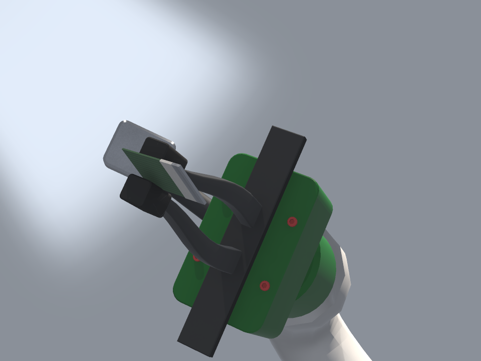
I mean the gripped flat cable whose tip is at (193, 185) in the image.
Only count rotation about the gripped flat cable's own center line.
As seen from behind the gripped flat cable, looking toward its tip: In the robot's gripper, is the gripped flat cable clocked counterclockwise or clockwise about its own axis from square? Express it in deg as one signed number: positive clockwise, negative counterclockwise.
-21
